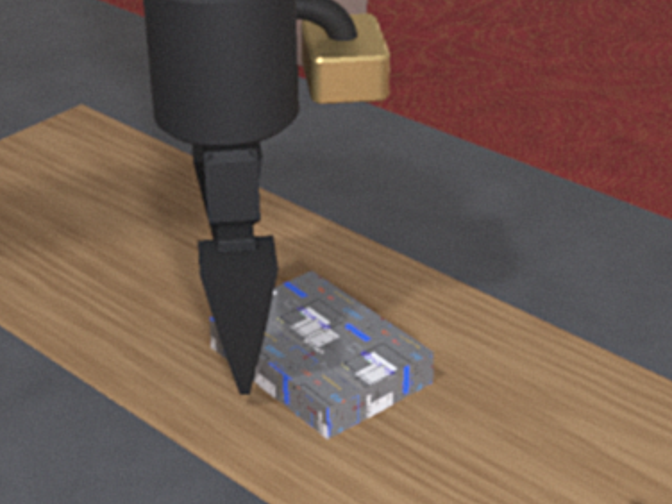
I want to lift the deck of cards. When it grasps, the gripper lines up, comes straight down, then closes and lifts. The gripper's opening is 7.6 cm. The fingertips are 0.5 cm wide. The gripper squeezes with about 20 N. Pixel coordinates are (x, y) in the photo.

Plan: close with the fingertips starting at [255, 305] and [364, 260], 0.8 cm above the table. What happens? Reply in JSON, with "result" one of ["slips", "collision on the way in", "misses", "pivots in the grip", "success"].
{"result": "misses"}
